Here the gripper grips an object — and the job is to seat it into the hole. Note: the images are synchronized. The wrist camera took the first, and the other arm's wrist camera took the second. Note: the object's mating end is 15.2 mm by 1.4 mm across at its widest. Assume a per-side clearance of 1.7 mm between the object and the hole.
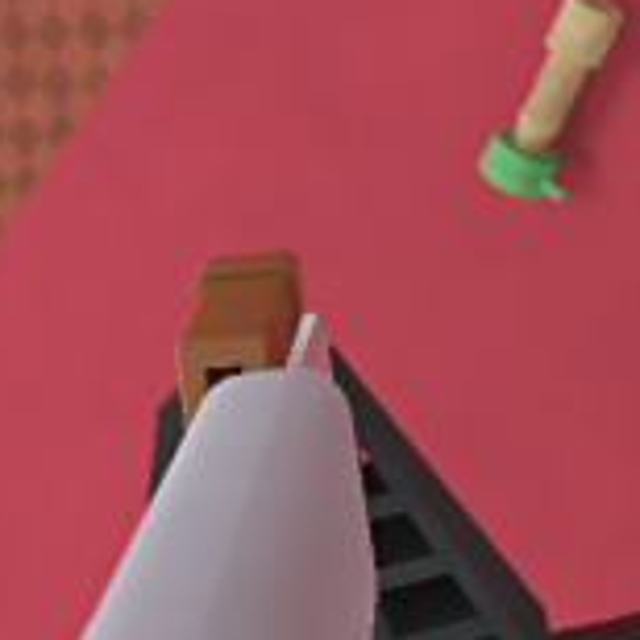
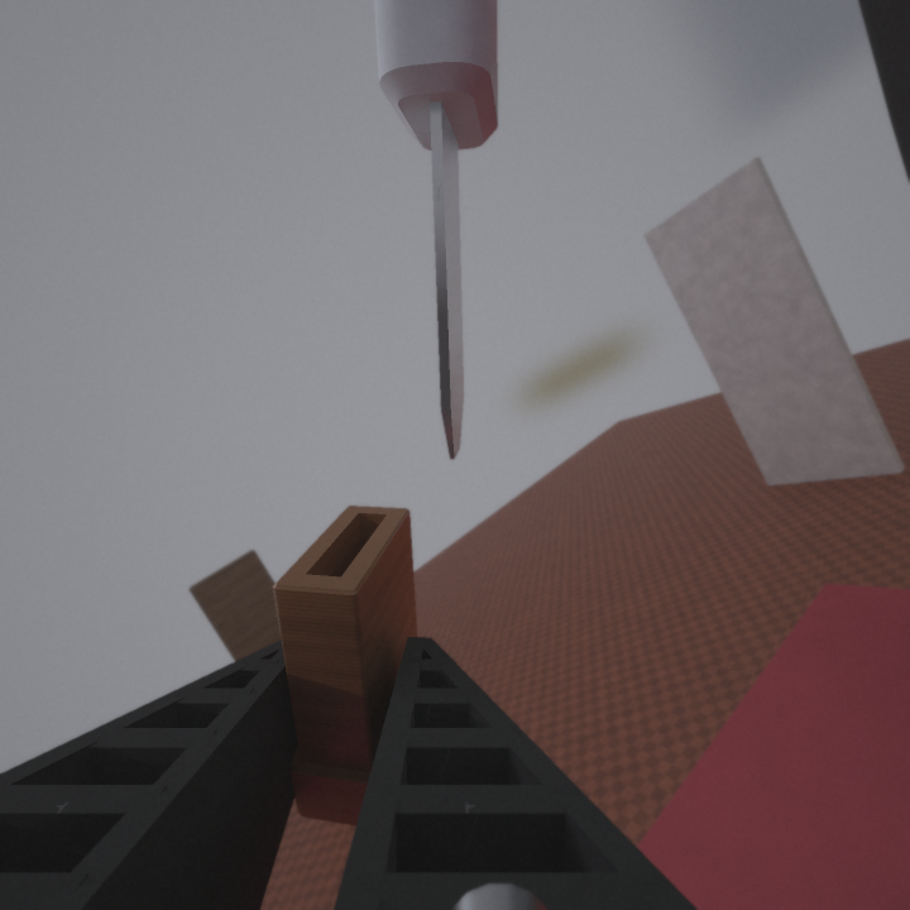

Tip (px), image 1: (326, 361)
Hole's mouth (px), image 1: (232, 440)
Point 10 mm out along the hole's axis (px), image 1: (223, 471)
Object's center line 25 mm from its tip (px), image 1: (308, 429)
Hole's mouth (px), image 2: (350, 540)
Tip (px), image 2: (455, 453)
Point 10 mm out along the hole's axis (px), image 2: (344, 474)
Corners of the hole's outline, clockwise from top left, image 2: (358, 513), (386, 514), (341, 576), (305, 574)
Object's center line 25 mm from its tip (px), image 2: (450, 281)
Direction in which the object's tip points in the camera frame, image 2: [0.03, 0.97, 0.25]
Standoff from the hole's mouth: 0.95 cm
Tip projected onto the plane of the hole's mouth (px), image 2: (456, 510)
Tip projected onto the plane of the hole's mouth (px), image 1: (331, 336)

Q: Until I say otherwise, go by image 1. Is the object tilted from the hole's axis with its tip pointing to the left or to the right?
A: Right

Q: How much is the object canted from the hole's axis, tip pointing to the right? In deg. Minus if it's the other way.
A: +2

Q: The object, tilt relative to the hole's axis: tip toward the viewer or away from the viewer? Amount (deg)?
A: Away, 3°

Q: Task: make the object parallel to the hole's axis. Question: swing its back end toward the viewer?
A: No

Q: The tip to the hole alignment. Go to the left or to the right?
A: Left

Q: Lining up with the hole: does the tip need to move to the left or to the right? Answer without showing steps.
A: Left

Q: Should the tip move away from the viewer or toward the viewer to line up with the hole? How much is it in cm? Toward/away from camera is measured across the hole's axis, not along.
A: Away, 1.56 cm

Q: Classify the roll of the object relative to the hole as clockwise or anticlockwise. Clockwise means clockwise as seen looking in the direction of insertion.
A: Anticlockwise
